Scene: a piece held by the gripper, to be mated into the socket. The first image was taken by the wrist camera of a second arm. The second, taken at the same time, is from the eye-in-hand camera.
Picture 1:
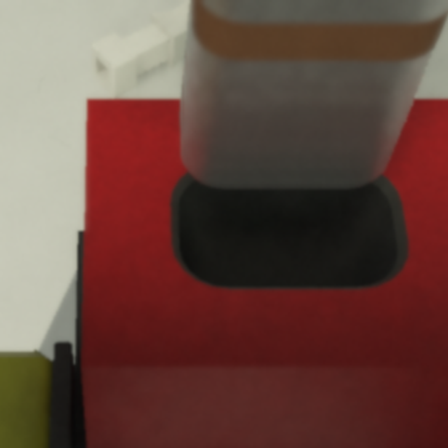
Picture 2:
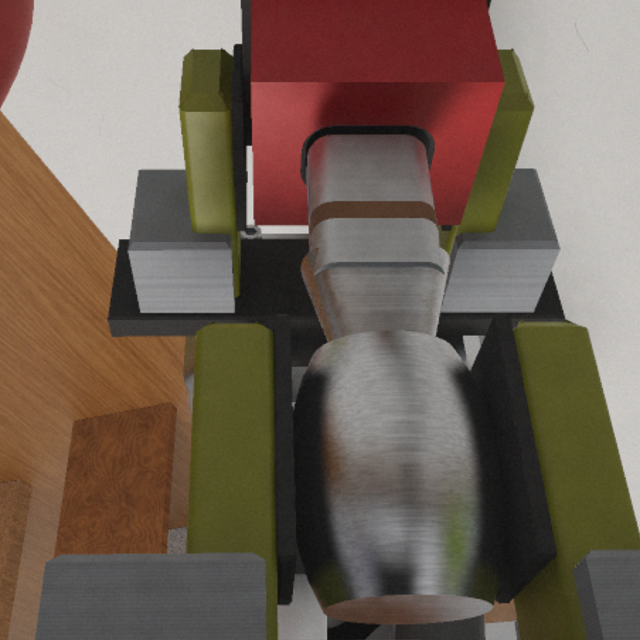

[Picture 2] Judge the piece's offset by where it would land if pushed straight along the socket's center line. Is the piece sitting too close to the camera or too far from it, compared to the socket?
Too close

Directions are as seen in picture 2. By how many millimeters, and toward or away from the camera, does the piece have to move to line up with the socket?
4.1 mm away from the camera.
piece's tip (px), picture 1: (280, 141)
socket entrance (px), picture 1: (288, 222)
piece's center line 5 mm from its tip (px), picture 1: (293, 88)
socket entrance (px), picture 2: (366, 161)
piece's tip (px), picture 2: (364, 161)
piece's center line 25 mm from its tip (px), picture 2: (379, 318)
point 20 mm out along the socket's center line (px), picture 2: (377, 276)
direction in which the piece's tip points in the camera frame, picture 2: [-0.01, -0.87, 0.49]
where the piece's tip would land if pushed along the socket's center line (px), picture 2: (362, 138)
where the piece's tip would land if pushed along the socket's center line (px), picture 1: (271, 181)

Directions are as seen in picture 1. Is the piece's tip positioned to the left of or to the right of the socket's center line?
left

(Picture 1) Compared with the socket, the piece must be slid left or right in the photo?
Right

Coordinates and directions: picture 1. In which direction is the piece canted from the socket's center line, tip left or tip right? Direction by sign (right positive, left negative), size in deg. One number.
-0.1
